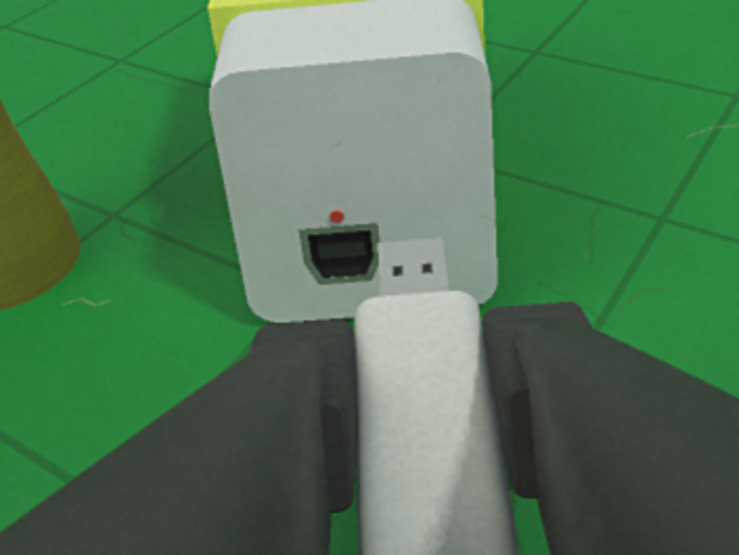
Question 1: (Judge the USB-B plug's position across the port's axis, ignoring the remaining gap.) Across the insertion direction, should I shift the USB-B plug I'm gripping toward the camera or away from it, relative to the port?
I should shift it away from the camera.
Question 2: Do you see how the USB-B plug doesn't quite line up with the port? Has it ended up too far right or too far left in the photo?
It's ended up too far right.
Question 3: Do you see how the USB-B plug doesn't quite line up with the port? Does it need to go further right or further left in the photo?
It needs to go further left.
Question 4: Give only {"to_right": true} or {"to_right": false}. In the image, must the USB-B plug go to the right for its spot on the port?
{"to_right": false}
